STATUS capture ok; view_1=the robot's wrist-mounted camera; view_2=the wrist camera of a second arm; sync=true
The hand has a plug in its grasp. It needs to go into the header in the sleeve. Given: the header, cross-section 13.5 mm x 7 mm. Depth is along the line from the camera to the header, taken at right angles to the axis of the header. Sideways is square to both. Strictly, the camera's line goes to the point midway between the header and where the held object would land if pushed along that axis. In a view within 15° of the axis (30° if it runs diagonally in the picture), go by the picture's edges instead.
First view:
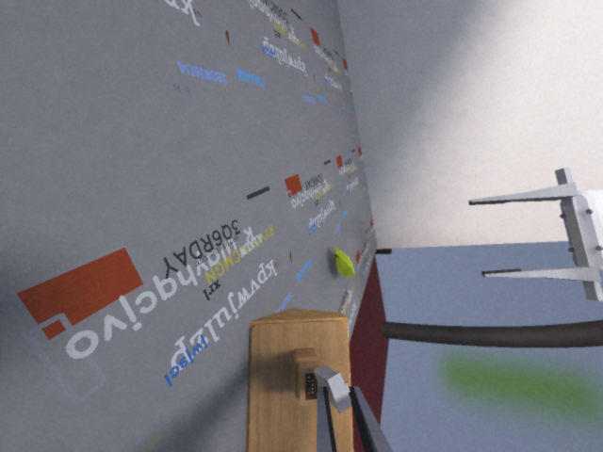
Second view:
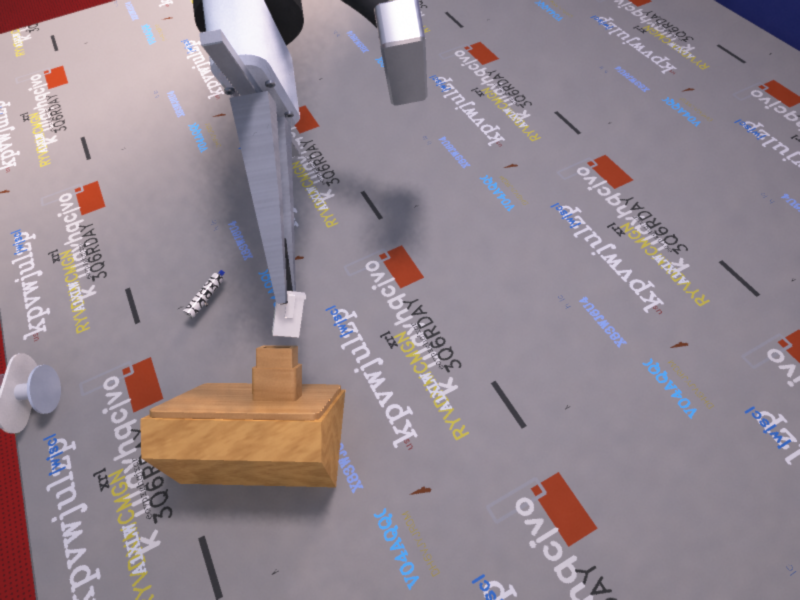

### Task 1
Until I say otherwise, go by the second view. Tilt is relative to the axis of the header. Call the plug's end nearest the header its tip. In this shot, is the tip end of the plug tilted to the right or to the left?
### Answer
It's tilted to the left.
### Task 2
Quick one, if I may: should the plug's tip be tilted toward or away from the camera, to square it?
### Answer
Toward
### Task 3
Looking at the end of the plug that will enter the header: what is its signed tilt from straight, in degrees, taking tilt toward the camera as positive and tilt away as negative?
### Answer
-10.5°
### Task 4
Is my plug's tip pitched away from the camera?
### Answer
Yes.
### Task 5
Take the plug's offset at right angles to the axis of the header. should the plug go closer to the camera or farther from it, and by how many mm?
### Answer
farther from the camera, 7 mm
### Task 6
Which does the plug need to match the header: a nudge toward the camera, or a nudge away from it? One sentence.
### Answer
It needs a nudge away from the camera.
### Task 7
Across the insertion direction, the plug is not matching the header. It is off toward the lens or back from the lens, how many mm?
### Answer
Toward the lens, 7 mm.
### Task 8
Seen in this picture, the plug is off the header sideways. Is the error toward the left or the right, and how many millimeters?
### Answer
Toward the right, 4 mm
